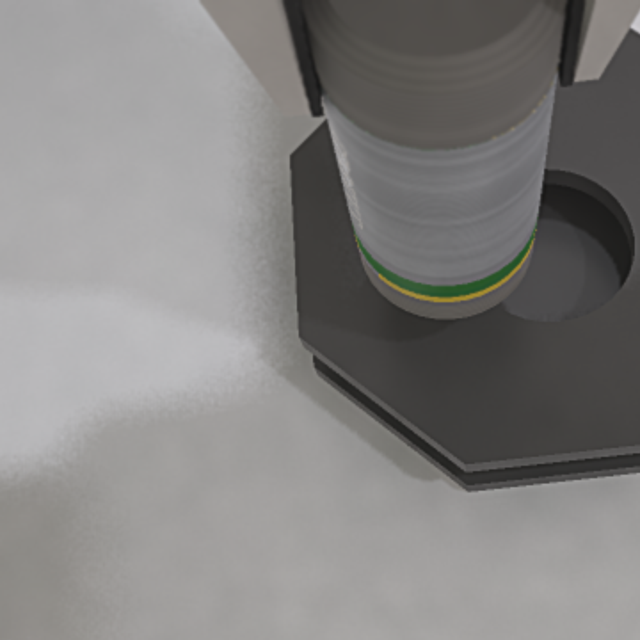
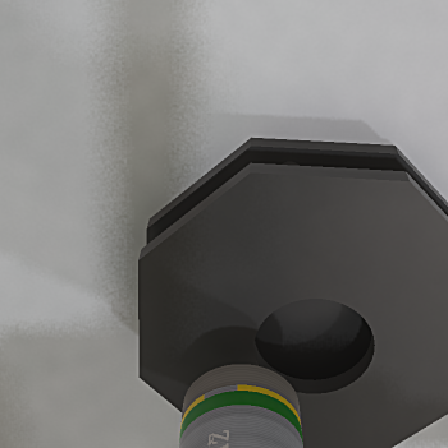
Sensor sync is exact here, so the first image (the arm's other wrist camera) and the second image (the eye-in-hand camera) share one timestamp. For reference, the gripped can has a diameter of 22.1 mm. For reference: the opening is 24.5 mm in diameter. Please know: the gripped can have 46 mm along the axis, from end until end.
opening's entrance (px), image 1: (548, 243)
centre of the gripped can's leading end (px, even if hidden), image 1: (446, 247)
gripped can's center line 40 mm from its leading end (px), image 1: (435, 18)
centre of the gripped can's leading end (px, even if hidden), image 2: (241, 400)
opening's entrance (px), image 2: (314, 347)
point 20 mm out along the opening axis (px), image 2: (322, 431)
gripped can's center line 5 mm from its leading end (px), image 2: (241, 422)
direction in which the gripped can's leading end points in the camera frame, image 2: [0.00, -0.36, 0.93]
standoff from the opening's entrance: 9.8 mm
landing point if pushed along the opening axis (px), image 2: (242, 361)
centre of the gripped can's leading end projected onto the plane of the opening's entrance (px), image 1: (450, 283)
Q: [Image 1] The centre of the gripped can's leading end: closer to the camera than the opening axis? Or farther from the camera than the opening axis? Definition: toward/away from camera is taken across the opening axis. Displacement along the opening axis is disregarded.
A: closer
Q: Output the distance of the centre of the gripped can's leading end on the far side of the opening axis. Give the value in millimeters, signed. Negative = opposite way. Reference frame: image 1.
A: -6.5
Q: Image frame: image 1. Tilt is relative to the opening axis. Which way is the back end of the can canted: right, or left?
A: It's canted right.
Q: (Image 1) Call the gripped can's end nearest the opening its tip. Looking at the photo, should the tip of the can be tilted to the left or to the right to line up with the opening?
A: To the right.
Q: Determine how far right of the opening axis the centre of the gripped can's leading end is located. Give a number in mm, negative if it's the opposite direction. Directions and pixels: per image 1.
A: -13.7
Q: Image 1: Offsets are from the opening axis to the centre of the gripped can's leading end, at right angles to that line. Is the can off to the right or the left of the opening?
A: It's off to the left.
